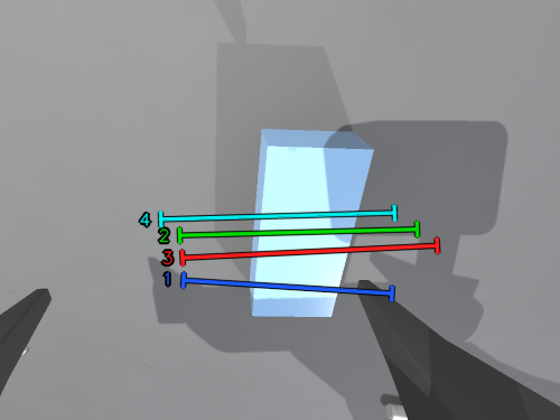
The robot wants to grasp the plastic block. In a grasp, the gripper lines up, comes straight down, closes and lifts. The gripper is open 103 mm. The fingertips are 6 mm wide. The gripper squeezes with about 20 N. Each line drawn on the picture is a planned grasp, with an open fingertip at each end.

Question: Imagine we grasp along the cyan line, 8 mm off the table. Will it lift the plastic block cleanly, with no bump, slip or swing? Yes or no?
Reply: Yes
